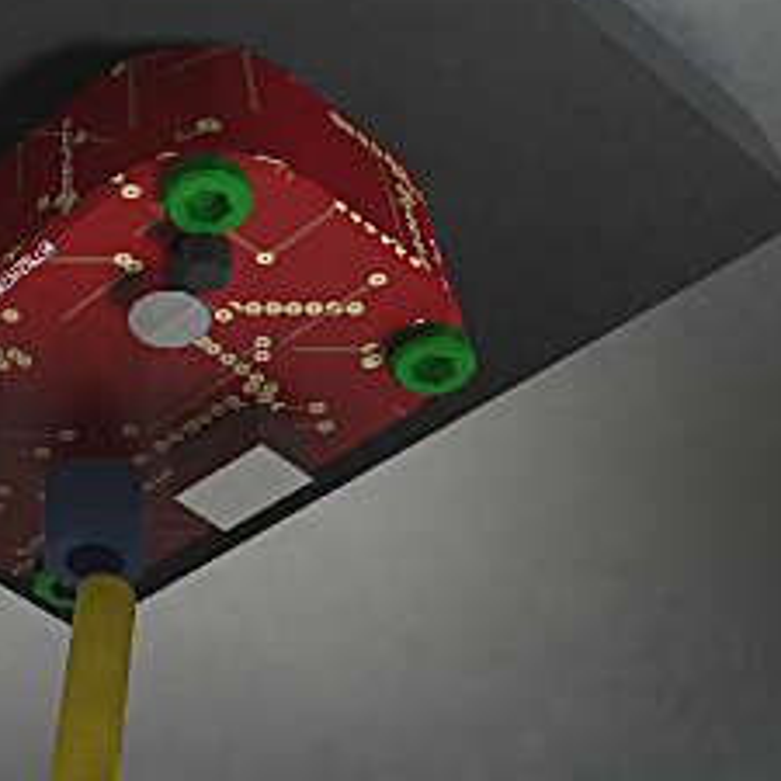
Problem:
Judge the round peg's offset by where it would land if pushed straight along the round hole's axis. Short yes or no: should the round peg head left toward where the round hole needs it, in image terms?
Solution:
Yes

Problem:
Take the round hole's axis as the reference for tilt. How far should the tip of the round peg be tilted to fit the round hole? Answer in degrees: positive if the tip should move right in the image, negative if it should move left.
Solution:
-7°

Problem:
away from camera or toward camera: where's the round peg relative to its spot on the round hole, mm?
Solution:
away from camera, 1 mm

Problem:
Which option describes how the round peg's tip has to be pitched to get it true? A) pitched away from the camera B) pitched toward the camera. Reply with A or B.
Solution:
B

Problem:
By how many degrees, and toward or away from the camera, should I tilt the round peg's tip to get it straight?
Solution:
9 degrees, toward the camera.
